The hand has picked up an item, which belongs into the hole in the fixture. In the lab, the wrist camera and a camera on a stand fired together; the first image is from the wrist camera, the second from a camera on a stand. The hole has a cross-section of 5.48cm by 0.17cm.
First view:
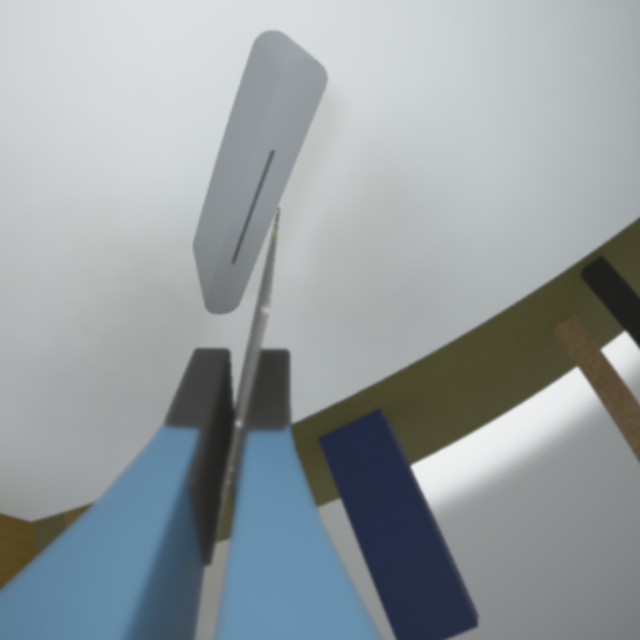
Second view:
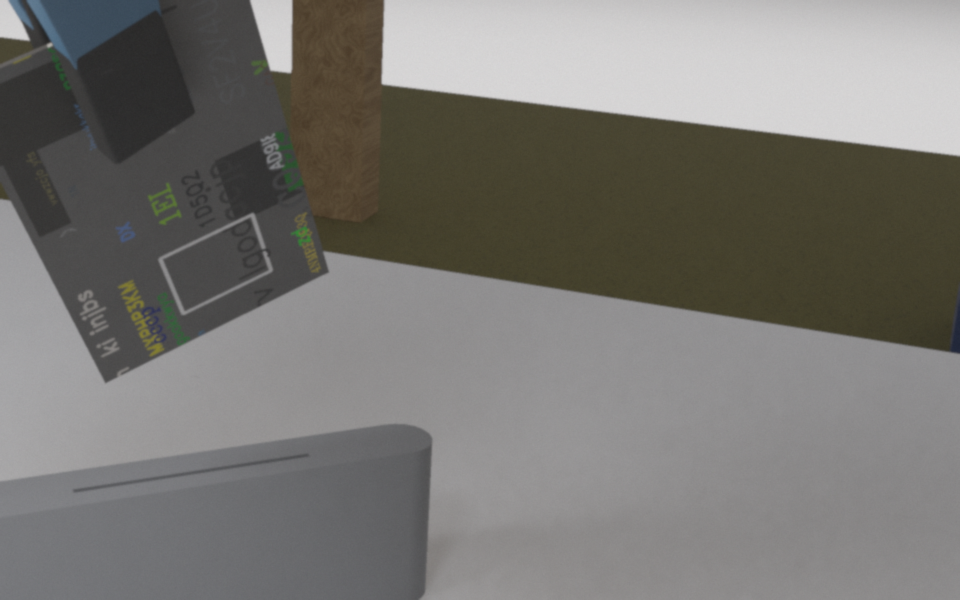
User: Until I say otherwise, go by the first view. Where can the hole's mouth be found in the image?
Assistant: (250, 212)

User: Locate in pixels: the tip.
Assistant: (261, 287)

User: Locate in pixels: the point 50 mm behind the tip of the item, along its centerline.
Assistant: (248, 359)

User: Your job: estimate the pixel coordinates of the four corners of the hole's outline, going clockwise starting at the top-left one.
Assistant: (270, 151), (274, 152), (234, 263), (231, 263)

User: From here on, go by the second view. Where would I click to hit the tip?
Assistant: (218, 325)

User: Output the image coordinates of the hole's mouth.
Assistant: (195, 472)

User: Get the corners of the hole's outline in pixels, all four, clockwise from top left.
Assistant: (75, 489), (305, 453), (307, 456), (77, 492)

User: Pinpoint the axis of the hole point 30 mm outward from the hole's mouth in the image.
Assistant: (193, 349)

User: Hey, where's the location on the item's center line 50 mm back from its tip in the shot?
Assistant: (155, 166)

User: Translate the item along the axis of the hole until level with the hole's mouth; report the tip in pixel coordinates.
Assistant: (219, 476)

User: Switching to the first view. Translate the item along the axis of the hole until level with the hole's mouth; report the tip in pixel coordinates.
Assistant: (238, 220)

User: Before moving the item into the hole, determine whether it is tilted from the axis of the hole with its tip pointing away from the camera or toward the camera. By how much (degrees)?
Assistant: away, 31.7°

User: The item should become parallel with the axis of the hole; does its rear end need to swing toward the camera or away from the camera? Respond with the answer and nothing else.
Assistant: away

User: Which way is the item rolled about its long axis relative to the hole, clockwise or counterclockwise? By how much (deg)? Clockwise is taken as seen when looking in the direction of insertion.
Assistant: counterclockwise, 3.1°

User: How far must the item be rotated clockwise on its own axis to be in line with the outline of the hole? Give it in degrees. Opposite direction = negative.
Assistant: 3.1

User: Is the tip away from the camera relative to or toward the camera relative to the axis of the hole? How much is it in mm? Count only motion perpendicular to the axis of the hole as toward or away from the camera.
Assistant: away, 1.9 mm

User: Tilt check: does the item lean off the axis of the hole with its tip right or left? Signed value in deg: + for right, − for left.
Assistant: 8.4

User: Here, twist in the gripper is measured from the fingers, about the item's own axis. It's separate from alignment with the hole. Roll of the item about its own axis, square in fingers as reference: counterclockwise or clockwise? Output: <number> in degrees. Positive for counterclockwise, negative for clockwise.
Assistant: -12.9

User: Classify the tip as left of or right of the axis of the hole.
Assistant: left

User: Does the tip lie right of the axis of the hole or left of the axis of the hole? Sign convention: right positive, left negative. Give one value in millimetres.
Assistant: -5.7
